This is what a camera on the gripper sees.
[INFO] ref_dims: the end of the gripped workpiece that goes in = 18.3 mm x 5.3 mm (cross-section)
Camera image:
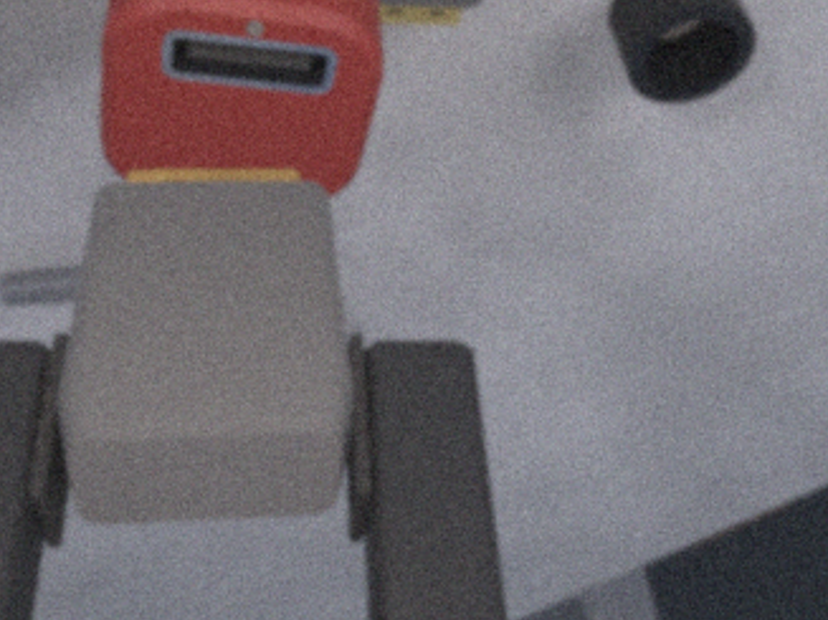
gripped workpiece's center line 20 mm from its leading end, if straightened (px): [206, 340]

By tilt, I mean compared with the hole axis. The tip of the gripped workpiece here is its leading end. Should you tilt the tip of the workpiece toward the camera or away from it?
toward

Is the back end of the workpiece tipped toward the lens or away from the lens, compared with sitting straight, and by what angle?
Toward the lens, 15°
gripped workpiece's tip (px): [215, 189]
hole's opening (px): [249, 63]

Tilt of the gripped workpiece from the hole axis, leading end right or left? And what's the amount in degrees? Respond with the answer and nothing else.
1° left
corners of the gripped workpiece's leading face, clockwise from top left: [127, 169], [299, 168], [298, 208], [131, 210]

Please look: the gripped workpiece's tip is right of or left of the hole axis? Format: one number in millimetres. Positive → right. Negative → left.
-3
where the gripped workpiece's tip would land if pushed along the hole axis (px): [221, 71]
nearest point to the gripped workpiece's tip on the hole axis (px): [246, 181]

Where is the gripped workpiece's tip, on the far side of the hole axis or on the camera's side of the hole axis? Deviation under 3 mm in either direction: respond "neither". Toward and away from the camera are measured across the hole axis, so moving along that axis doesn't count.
neither
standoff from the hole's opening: 19 mm
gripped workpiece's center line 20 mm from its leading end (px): [212, 303]

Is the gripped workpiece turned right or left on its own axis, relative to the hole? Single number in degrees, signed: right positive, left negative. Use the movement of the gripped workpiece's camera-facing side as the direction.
-7
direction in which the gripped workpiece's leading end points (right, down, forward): [-0.12, -0.58, 0.80]
